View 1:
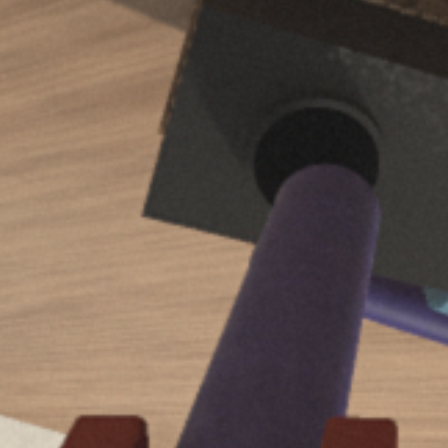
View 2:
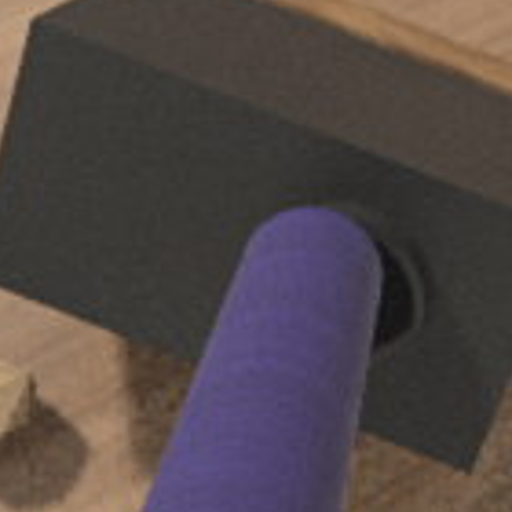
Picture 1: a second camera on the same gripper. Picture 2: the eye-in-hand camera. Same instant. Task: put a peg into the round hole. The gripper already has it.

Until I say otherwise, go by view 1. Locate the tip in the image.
(327, 213)
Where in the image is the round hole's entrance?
(316, 165)
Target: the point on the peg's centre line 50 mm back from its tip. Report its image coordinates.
(284, 364)
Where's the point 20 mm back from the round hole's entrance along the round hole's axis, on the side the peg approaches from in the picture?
(321, 211)
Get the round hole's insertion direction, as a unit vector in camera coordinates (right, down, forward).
[-0.16, -0.35, 0.92]
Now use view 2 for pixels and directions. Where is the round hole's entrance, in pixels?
(334, 301)
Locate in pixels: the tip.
(312, 272)
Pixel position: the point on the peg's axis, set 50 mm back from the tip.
(255, 473)
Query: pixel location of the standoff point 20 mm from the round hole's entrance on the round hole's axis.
(294, 365)
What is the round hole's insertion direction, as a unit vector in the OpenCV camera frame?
[0.14, -0.32, 0.94]
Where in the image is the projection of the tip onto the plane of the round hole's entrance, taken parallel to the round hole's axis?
(324, 255)
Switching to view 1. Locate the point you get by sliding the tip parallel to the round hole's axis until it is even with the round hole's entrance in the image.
(325, 199)
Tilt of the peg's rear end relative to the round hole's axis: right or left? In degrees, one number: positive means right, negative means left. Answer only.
-9
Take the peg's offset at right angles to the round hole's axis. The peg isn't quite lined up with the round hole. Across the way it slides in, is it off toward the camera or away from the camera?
away
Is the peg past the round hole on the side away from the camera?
Yes
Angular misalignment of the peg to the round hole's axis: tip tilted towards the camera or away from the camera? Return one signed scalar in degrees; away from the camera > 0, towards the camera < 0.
1
